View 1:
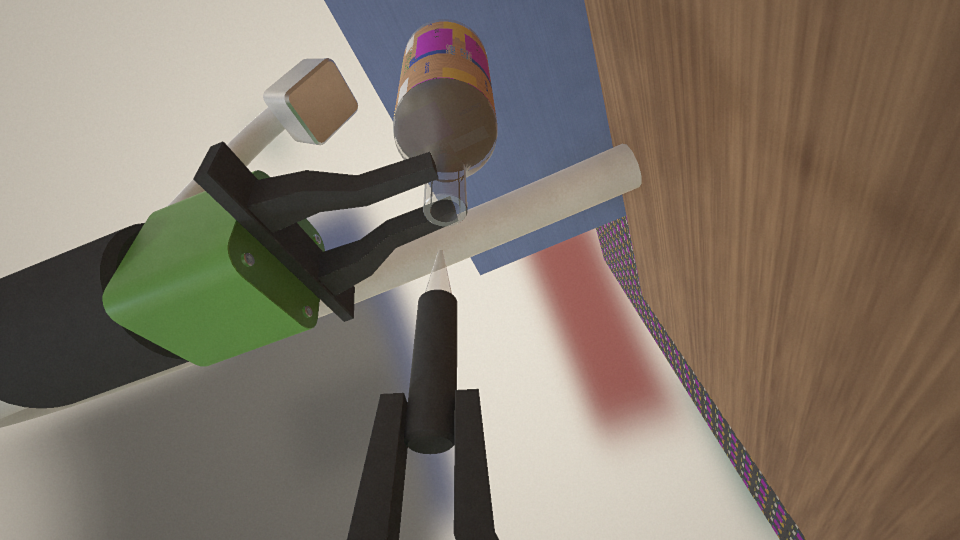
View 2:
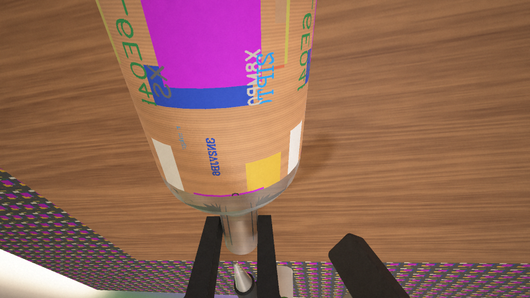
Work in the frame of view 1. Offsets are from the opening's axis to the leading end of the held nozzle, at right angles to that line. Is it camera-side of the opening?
No.

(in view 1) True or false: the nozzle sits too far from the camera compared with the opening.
True

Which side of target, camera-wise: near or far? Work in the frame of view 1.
Far.

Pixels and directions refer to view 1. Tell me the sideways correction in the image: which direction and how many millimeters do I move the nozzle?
Right, 1.6 mm

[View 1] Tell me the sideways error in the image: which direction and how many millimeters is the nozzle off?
Left, 1.6 mm

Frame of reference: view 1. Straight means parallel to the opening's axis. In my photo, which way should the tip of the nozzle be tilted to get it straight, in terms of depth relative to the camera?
Toward the camera

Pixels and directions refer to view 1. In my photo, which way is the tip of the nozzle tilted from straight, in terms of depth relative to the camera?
Away from the camera

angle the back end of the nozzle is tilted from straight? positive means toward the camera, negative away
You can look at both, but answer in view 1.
+7°
